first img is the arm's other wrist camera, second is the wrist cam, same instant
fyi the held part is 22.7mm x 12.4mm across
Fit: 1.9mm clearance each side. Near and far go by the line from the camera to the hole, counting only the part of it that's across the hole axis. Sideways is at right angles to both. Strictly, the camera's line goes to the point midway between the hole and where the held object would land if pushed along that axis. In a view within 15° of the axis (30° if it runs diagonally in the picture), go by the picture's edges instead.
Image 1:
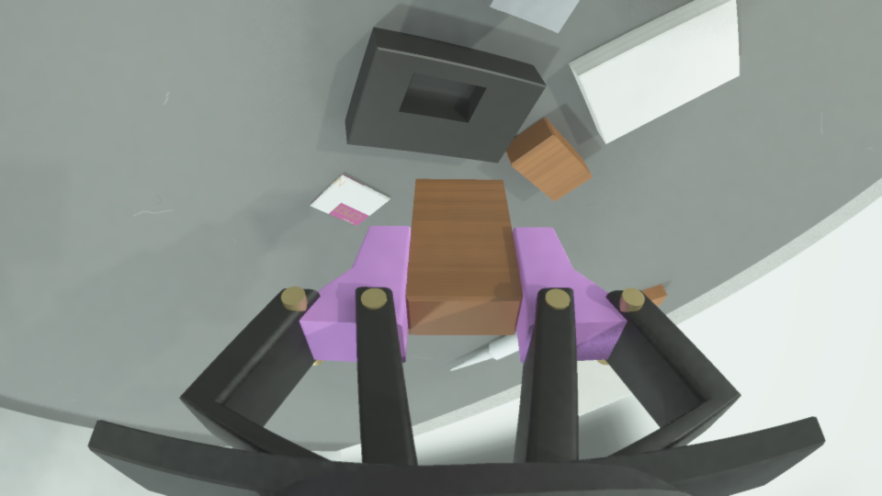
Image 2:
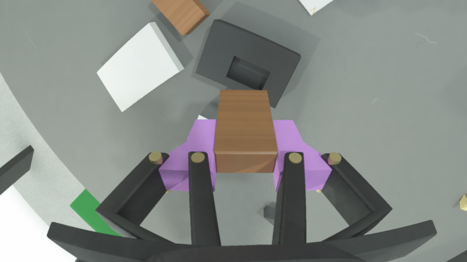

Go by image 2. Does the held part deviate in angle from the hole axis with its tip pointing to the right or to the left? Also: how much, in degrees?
Left, 17°
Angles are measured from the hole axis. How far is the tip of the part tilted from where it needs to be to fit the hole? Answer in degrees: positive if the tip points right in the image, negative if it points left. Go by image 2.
-17°
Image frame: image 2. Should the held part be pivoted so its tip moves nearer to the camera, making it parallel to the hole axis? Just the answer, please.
No
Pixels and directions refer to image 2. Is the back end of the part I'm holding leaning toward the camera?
No.
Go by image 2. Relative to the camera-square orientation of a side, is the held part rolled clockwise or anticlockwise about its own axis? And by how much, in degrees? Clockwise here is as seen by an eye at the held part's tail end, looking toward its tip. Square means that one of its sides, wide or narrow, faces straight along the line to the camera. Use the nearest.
Clockwise, 4°
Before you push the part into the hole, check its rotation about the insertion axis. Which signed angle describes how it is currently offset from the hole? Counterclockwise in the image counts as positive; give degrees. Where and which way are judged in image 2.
+20°
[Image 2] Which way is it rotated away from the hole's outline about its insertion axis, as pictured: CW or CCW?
CCW
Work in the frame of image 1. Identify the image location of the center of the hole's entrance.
(442, 99)
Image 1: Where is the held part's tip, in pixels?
(458, 196)
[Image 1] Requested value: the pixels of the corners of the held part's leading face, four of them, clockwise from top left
(418, 179), (500, 180), (496, 213), (419, 212)
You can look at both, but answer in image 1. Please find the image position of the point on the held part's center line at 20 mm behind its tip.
(460, 247)
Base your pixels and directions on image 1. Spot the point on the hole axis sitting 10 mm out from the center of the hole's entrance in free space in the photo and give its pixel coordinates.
(449, 117)
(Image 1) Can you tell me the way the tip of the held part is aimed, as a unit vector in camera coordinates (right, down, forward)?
[0.01, -0.67, 0.74]
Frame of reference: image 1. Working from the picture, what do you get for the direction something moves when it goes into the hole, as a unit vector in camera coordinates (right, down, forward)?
[-0.21, -0.82, 0.54]
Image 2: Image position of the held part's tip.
(243, 99)
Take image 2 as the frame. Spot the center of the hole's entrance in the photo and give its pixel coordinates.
(247, 74)
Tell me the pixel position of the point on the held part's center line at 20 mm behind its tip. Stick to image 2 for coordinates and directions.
(244, 126)
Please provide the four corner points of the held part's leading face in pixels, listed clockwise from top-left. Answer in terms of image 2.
(221, 90), (265, 90), (263, 108), (222, 108)
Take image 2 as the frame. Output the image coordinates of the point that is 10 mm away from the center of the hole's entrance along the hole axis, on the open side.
(245, 78)
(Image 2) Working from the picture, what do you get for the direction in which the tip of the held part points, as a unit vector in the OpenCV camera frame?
[0.01, -0.67, 0.74]
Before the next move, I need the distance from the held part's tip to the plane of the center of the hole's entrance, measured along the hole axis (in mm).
44 mm
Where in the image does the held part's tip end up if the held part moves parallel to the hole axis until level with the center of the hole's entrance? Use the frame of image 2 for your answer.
(255, 76)
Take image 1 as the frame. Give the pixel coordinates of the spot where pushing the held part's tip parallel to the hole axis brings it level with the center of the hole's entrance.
(428, 97)
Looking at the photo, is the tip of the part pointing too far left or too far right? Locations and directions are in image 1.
It's pointing too far right.
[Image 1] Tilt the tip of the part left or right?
Left
